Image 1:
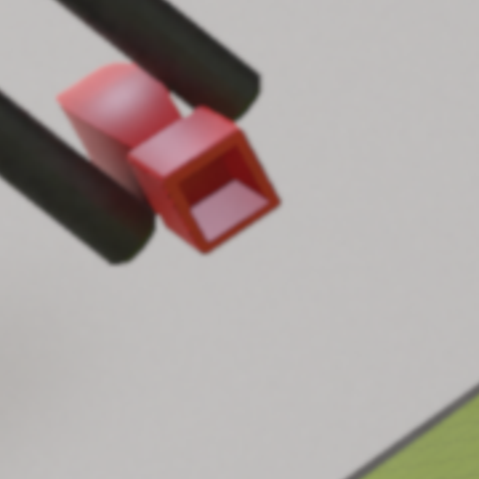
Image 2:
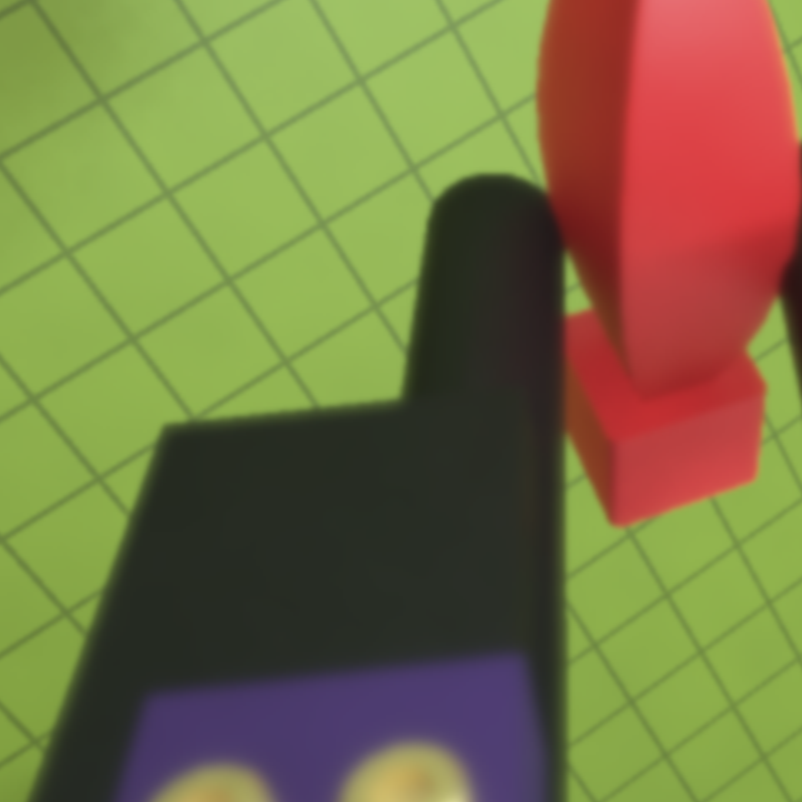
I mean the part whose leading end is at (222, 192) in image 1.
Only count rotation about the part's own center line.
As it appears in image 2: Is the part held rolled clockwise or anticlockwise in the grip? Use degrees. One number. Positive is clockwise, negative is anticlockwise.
-19

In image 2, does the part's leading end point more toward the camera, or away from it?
Away
